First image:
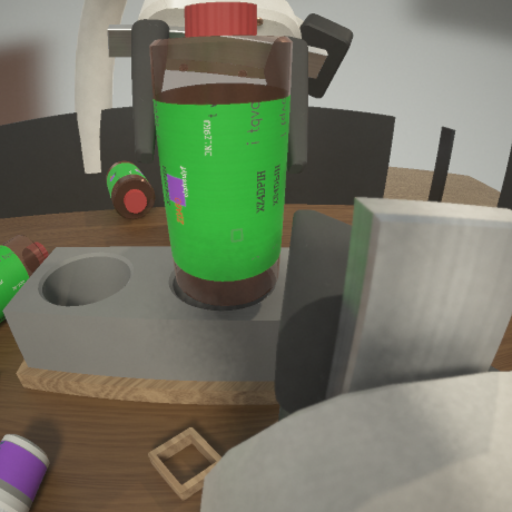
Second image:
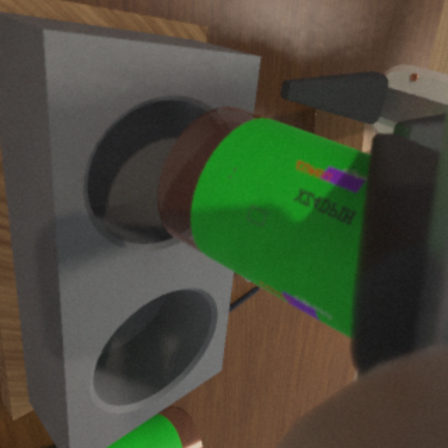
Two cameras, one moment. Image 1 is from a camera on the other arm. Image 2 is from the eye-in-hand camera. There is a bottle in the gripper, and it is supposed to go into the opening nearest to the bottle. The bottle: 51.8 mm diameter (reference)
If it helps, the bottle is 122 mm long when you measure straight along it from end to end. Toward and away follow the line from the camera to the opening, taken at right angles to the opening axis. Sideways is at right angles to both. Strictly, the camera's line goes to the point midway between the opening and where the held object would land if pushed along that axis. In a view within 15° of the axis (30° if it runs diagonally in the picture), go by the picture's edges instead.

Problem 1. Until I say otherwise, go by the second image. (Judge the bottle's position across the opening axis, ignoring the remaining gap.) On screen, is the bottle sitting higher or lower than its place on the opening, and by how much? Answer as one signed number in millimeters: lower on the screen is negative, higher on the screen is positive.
+8.1 mm

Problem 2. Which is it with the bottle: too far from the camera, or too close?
Too far from the camera, 7.3 mm.

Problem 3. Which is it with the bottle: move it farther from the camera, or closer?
Move it closer to the camera, 7.3 mm.

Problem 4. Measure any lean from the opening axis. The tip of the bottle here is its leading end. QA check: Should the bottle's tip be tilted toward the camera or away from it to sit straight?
The tip should be tilted 8° away from the camera.
